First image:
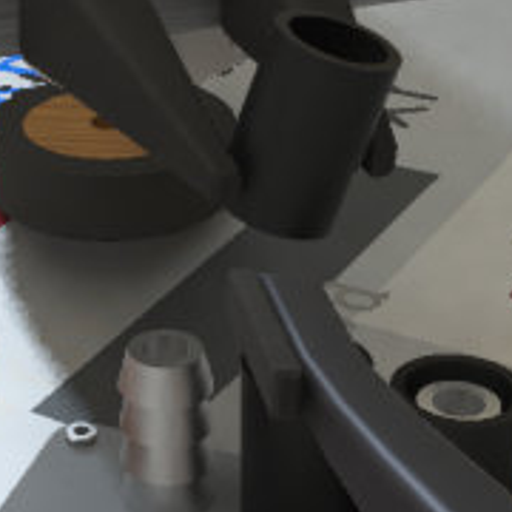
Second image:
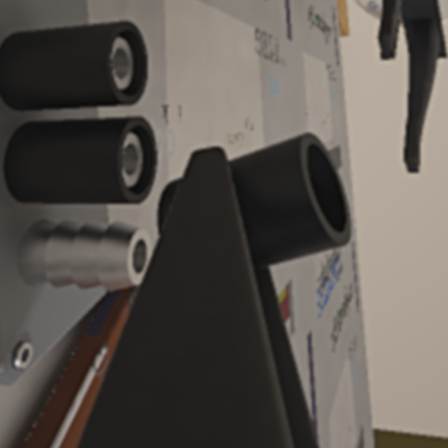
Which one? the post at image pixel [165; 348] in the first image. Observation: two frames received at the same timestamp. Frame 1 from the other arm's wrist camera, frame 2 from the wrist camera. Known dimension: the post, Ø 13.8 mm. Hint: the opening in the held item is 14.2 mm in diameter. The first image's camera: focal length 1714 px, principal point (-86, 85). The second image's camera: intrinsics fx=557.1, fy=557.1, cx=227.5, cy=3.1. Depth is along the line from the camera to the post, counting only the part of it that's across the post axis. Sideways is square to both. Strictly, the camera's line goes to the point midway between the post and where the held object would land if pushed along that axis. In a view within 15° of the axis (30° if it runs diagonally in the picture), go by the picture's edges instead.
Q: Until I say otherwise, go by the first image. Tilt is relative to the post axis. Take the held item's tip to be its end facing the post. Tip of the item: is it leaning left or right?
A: Left.

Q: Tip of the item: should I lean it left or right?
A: Right.

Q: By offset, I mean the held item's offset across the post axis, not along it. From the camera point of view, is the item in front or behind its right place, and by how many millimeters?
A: Behind, 10.4 mm

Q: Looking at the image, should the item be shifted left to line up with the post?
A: Yes

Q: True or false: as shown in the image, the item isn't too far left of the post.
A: True
